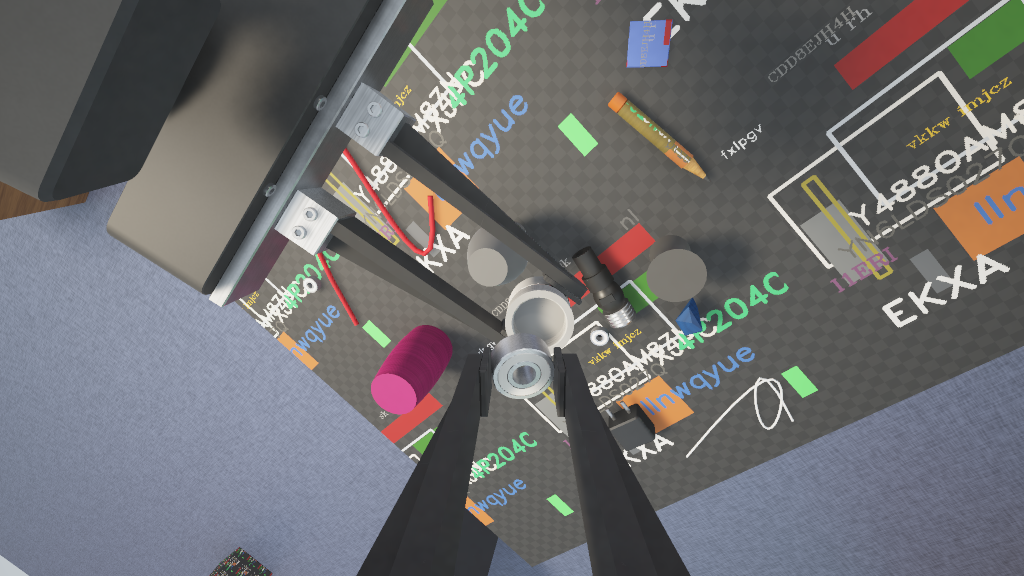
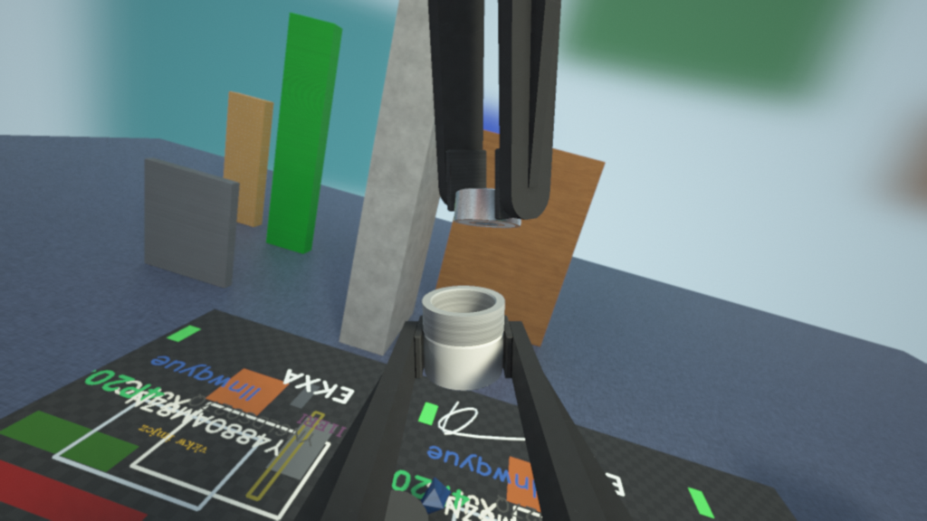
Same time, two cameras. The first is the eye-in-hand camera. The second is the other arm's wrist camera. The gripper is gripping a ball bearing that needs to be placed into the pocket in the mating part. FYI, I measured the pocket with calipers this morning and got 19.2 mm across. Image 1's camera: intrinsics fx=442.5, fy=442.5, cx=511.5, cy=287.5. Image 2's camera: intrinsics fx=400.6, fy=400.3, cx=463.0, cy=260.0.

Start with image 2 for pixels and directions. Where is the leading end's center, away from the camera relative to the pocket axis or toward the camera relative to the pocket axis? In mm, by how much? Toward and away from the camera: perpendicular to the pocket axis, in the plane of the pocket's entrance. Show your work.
Image 2: leading end at [486, 223], pocket at [463, 299]
Image 1: leading end at [520, 358], pocket at [539, 323]
Let g be the gap along the axis, d the offset away from image 2's camera, and s the offset to the right in image 2
s ≈ 6.7 mm
In image 2 it looks 21.2 mm out along the axis: 0.93 g + 0.37 d - 0.01 s = 21.2
In image 1 it looks -6.4 mm across the axis (right is positive): 0.75 d - 0.66 s = -6.4
Solving: g = 23.9 mm, d = -2.6 mm
Answer: toward, 2.6 mm

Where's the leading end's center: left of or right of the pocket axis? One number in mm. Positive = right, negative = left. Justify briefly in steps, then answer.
Leading end at [486, 223], pocket at [463, 299]
Gap along the axis ≈ 23.9 mm
Pushed straight in, it lands at [485, 303]
Its miss has a component of 22.1 px right
Scale that way ≈ 3.33 px/mm
Offset = 22.1 / 3.33 = 6.6 mm
Answer: +6.6

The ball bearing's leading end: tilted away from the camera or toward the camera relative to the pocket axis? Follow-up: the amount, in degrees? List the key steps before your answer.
If it were straight, the ball bearing would be seen about 79° from end-on
It's seen about 96° from end-on
Its tail end leans 96 - 79 = 17° away from the camera, so its leading end points toward the camera
Answer: toward, 17 degrees

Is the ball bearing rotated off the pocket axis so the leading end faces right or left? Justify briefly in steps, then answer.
Leading end at [486, 223]
10 mm back along its center line: [489, 188]
If it were straight, that would be at [487, 187]
The difference has a component of 2.8 px right
At about 3.61 px/mm, that's 2.8 / 3.61 = 0.8 mm
Its tail end leans asin(0.8 / 10) = 5° that way, so its leading end points left
Answer: left

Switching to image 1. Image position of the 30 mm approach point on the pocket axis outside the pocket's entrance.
[540, 355]

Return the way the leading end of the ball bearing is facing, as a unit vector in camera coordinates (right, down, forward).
[-0.13, -0.46, 0.88]

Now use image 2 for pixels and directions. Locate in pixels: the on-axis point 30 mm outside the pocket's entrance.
[463, 200]

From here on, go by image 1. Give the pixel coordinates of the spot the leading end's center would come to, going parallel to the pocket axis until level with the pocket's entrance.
[522, 332]

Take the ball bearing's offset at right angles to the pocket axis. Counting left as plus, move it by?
-6.2 mm
